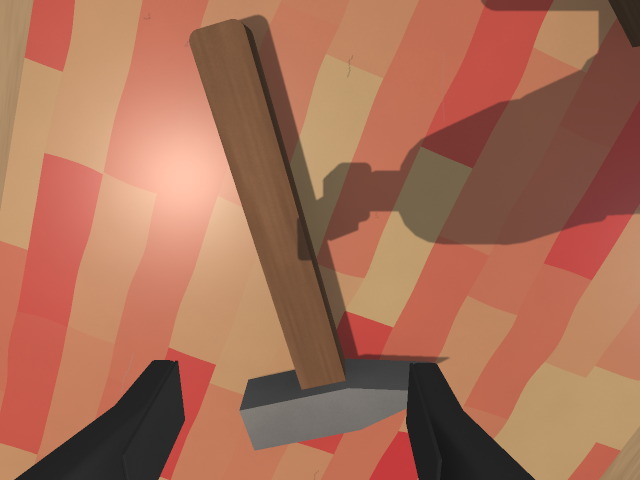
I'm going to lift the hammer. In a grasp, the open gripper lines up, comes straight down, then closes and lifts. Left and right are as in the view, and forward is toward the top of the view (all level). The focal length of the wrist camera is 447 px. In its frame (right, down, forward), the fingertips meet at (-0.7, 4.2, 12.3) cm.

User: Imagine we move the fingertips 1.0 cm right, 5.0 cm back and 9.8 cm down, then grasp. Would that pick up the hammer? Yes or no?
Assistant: Yes

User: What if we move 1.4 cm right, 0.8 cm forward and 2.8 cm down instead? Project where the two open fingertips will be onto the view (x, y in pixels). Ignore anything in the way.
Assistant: (247, 316) and (437, 317)

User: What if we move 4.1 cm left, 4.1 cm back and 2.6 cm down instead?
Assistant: (102, 439) and (272, 441)

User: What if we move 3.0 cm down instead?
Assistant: (209, 335) and (393, 337)

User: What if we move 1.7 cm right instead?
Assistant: (244, 391) and (471, 394)
